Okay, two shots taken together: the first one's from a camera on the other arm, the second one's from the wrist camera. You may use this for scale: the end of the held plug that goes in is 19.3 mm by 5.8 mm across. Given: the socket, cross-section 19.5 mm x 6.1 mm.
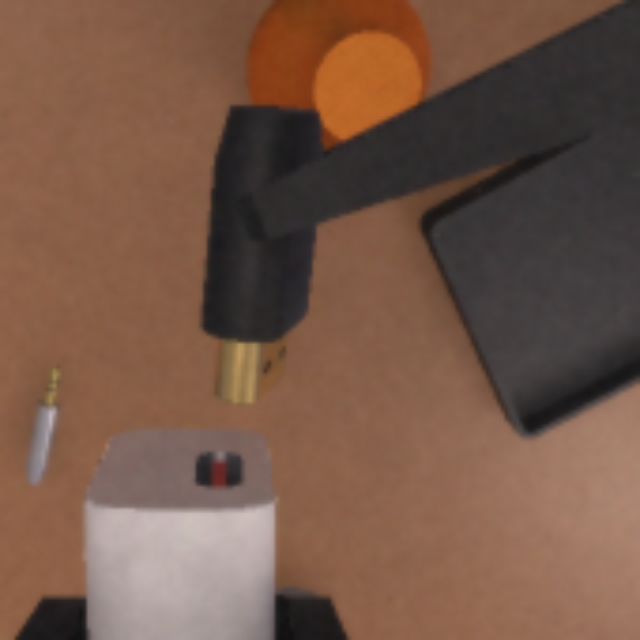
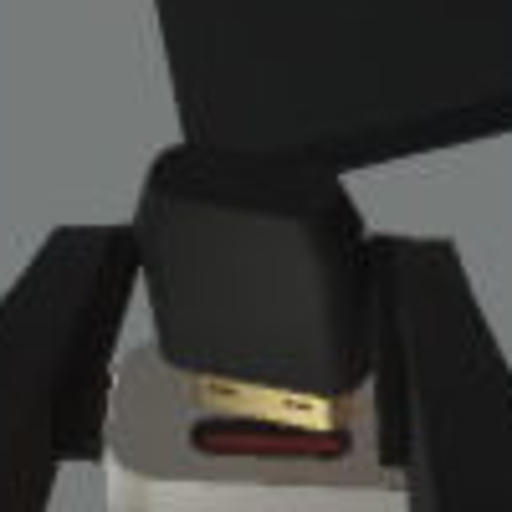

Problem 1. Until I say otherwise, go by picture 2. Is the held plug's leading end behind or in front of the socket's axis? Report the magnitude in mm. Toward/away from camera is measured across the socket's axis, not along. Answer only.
in front, 4.0 mm
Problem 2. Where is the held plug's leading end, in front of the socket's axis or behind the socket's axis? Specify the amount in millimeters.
in front, 4.0 mm
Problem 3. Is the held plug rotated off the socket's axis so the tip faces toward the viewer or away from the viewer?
away
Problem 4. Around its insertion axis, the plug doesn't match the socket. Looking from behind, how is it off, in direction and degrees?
Clockwise by 15°
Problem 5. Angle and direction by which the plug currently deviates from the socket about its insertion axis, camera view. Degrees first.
15° clockwise
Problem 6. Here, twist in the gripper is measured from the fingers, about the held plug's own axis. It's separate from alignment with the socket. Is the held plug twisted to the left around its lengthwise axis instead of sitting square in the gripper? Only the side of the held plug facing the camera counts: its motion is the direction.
yes
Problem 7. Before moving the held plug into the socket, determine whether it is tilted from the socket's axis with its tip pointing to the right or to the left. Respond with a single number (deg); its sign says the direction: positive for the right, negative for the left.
+5
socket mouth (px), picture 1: [219, 468]
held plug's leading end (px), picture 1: [250, 385]
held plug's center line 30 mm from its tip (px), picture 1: [273, 145]
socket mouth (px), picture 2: [271, 437]
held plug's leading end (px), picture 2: [271, 398]
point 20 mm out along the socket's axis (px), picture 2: [273, 315]
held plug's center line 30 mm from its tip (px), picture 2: [246, 210]
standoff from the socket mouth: 11.0 mm
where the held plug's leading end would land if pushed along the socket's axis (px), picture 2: [270, 463]
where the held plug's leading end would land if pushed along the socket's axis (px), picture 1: [249, 468]
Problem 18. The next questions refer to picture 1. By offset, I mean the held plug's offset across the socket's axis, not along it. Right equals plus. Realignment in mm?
-4.0 mm
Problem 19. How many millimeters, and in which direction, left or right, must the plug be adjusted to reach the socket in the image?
4.0 mm, left
